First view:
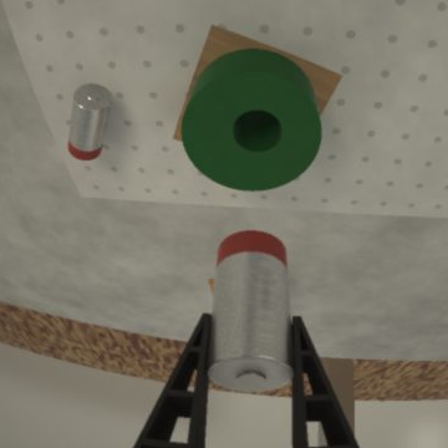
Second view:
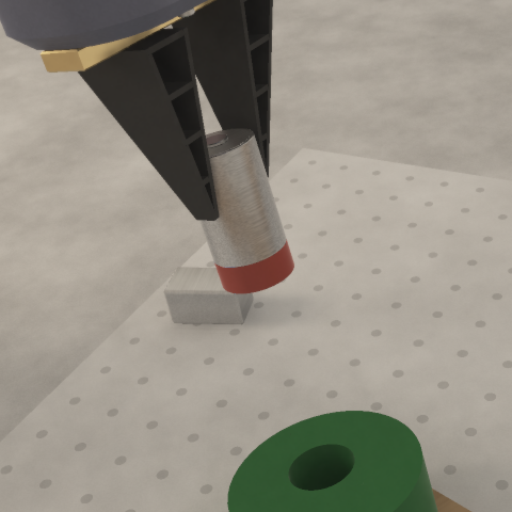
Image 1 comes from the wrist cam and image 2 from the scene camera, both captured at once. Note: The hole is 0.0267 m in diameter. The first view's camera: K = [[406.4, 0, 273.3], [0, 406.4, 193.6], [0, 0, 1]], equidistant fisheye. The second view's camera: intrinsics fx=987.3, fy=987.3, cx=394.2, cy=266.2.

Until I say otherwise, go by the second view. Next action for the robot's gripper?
It's lined up and straight, so slide it straight in.
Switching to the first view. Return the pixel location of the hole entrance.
(257, 131)
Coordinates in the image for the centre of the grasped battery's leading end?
(252, 254)
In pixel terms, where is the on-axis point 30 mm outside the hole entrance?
(255, 163)
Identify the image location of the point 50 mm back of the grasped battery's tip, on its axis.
(250, 376)
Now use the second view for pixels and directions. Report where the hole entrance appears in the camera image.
(321, 466)
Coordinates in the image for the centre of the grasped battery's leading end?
(258, 275)
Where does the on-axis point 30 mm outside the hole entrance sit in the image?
(301, 405)
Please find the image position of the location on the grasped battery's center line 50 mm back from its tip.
(215, 143)
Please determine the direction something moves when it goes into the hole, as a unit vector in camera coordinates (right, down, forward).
[0.22, 0.86, 0.47]
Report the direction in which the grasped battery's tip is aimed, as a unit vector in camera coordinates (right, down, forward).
[0.22, 0.87, 0.45]
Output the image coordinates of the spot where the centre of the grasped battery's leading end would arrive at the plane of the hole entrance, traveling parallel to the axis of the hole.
(321, 466)
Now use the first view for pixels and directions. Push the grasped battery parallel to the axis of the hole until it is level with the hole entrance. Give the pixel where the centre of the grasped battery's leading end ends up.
(257, 131)
